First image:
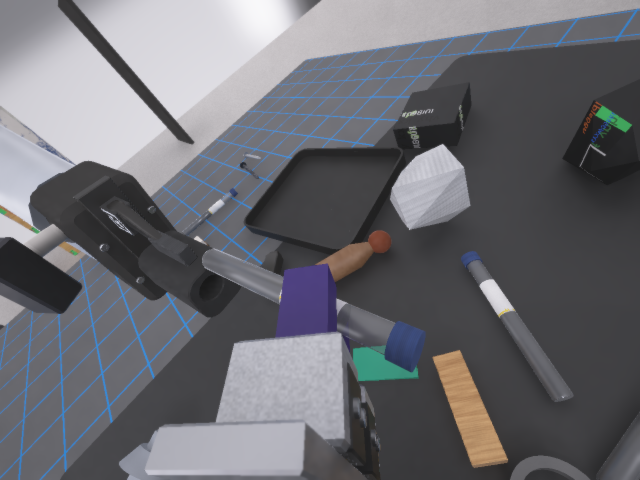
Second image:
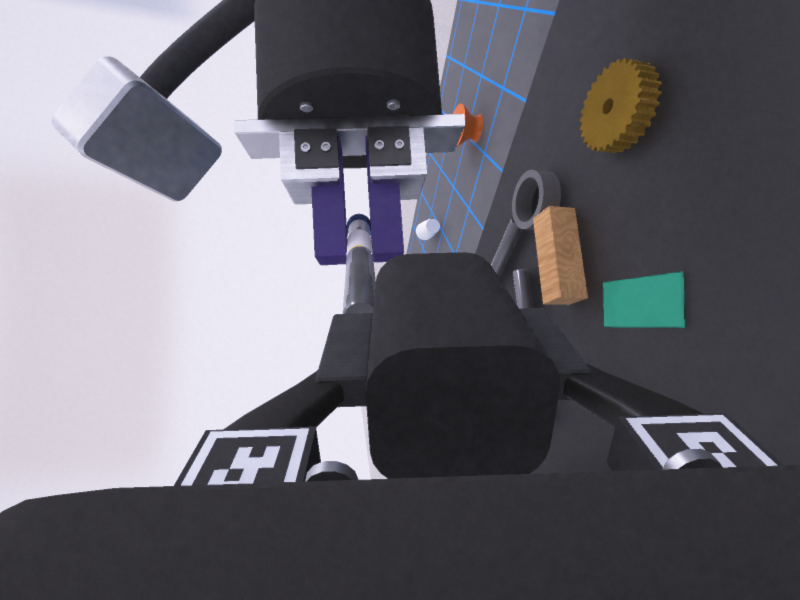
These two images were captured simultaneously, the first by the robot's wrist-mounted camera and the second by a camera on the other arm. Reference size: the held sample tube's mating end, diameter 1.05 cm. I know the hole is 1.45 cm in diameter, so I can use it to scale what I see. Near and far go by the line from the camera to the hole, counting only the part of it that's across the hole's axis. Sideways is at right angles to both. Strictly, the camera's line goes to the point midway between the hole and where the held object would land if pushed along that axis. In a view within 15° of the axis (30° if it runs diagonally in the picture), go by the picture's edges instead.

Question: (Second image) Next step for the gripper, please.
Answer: Swing the held sample tube's back end 4.3° right, pivoting on its tip. Move the held sample tube 17.0 mm right and 8.1 mm towards the camera. Then slide it straight in.
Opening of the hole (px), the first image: [212, 287]
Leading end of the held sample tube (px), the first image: [210, 258]
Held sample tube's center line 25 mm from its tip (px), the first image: [245, 273]
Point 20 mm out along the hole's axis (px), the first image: [238, 302]
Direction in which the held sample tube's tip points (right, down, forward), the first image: [-0.81, -0.23, 0.55]
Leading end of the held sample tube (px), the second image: [361, 317]
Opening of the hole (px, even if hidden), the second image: [422, 295]
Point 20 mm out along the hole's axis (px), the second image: [418, 269]
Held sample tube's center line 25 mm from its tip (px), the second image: [360, 283]
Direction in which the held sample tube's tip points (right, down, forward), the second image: [0.09, 0.42, -0.90]
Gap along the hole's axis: 2.5 mm
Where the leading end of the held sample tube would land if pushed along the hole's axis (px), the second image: [360, 321]
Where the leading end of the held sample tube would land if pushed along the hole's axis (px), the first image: [207, 256]
